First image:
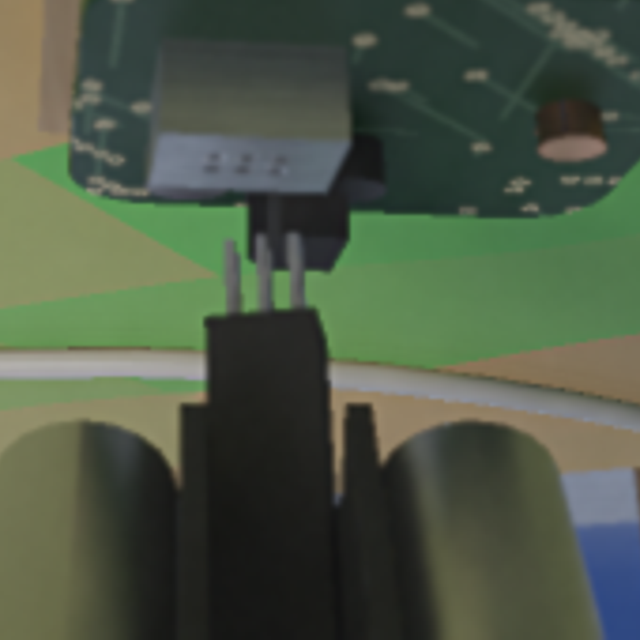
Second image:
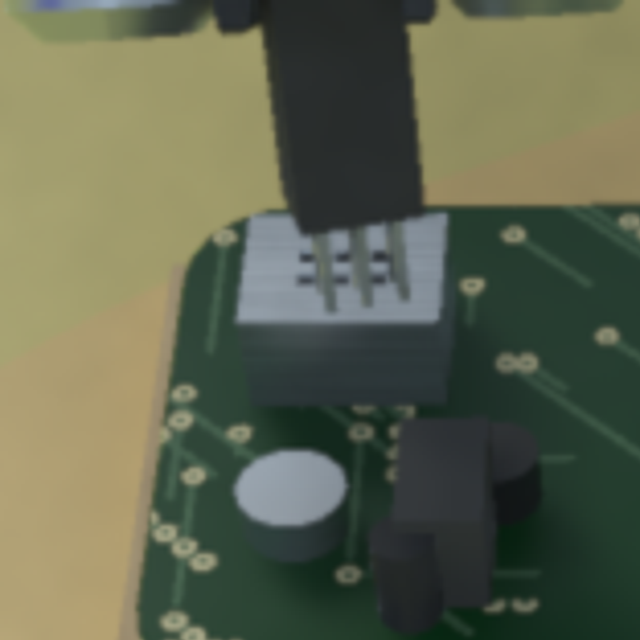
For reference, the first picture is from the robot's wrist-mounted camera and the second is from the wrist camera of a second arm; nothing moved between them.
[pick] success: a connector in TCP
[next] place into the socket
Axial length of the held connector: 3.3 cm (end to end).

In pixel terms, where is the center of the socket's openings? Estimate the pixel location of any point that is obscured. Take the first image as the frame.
(246, 164)
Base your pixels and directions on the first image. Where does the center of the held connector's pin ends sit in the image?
(264, 245)
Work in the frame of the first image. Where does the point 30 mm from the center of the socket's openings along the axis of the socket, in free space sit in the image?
(250, 603)
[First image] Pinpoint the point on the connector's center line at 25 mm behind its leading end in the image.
(275, 585)
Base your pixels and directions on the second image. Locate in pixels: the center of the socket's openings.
(343, 267)
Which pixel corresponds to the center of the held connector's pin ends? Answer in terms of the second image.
(363, 295)
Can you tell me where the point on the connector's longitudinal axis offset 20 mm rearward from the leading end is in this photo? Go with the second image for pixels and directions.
(333, 17)
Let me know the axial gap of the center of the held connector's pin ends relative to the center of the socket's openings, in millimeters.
3.8 mm
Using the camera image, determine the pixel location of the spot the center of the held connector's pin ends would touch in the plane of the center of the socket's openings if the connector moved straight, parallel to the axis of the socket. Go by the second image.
(369, 339)
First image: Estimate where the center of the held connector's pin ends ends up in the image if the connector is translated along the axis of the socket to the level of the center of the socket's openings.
(263, 198)
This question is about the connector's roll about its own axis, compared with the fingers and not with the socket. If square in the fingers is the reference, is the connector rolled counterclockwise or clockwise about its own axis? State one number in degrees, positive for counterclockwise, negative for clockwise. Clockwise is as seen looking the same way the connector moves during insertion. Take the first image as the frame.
12
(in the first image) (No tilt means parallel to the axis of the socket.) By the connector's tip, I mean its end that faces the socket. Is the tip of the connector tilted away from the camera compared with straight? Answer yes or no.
yes
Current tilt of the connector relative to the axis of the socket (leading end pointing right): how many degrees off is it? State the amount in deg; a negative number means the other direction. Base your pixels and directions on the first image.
-1
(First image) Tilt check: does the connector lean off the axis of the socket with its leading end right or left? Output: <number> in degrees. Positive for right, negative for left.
-1
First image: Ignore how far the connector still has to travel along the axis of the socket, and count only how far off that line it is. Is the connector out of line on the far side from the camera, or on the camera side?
On the far side from the camera, 7.9 mm.
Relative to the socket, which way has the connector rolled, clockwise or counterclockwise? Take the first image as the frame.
Counterclockwise
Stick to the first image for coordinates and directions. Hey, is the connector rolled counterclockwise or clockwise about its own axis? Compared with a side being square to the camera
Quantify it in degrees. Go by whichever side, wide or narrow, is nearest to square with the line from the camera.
Counterclockwise, 9°
